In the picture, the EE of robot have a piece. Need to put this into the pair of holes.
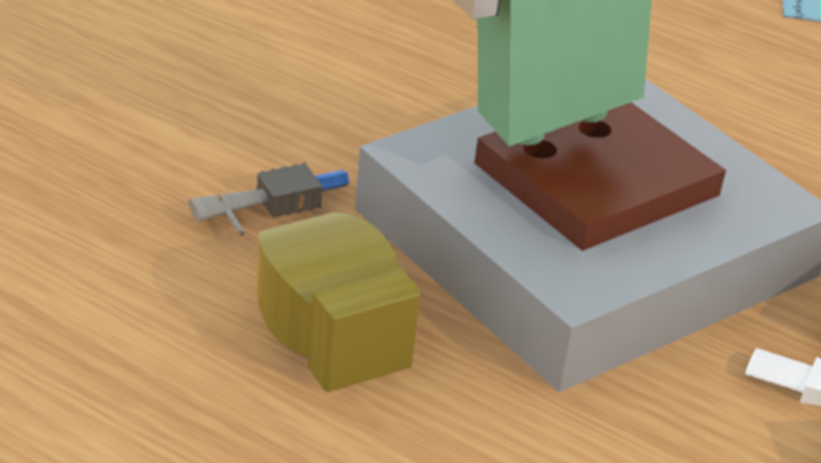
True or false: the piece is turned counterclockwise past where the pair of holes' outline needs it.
False
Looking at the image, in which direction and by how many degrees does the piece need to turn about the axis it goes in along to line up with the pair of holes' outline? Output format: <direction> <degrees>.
counterclockwise 9
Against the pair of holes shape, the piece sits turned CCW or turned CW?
CW
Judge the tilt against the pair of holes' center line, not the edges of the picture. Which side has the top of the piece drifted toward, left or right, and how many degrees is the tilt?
Left, 6°
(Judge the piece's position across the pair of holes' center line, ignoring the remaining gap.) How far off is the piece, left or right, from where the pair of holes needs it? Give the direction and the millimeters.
3 mm left
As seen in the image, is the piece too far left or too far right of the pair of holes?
Too far left
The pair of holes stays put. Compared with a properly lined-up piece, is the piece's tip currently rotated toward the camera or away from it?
The tip is rotated 6° away from the camera.
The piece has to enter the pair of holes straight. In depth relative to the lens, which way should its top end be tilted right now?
Away from the lens
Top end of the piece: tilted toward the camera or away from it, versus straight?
Toward
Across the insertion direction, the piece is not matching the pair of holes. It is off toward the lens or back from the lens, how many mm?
Toward the lens, 2 mm.
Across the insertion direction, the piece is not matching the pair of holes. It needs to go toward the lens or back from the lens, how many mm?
Back from the lens, 2 mm.
